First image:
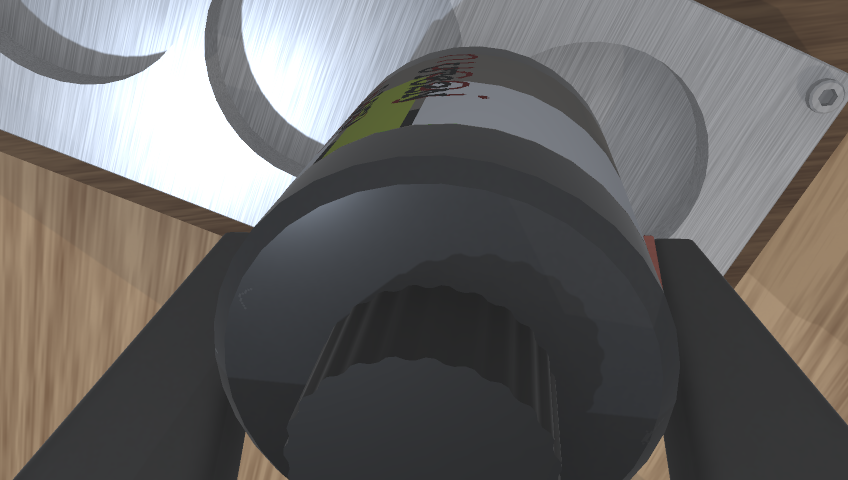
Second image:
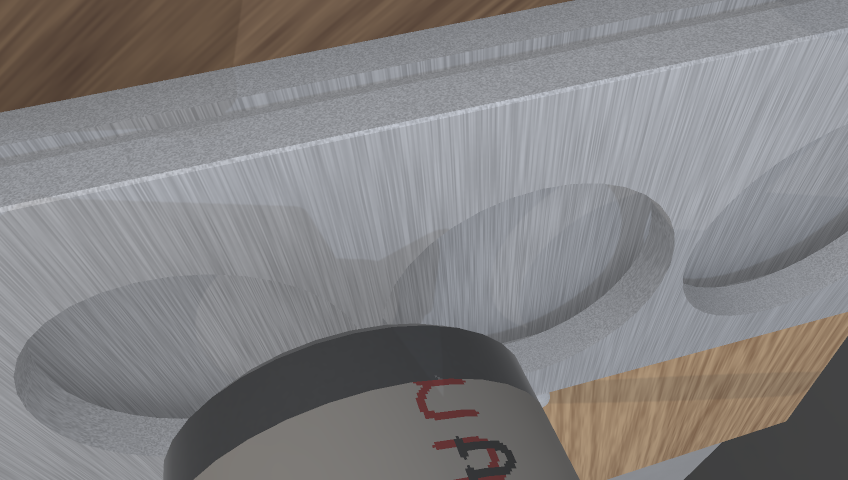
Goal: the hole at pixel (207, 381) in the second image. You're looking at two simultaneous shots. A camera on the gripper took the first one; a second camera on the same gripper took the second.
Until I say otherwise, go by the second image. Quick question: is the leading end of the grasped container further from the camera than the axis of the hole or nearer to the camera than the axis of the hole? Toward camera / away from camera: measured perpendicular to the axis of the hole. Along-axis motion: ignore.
Nearer

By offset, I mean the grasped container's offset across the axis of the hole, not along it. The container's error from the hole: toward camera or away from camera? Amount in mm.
Toward camera, 11 mm.

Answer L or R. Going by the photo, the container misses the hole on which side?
R

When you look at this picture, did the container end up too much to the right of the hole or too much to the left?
right

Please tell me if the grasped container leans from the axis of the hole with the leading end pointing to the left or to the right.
Left

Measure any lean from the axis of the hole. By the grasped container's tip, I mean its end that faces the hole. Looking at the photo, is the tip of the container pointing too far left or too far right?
It's pointing too far left.

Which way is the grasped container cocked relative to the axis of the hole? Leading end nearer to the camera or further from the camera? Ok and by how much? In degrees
Further, 3°

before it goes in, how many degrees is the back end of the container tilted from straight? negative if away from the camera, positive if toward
+3°

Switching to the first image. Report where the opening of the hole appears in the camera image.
(580, 168)

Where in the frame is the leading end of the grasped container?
(473, 179)

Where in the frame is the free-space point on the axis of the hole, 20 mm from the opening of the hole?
(598, 204)

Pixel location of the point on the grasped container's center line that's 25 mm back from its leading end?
(462, 235)

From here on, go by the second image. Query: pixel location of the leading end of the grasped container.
(355, 429)

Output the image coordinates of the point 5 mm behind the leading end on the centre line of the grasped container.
(364, 462)

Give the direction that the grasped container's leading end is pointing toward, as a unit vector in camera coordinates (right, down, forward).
[-0.31, -0.68, 0.67]

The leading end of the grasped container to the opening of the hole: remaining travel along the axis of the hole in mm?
18 mm

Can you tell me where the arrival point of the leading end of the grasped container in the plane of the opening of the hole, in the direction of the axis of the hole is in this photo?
(338, 328)

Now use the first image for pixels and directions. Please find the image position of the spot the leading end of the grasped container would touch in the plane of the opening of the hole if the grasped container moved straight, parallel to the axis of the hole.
(471, 150)
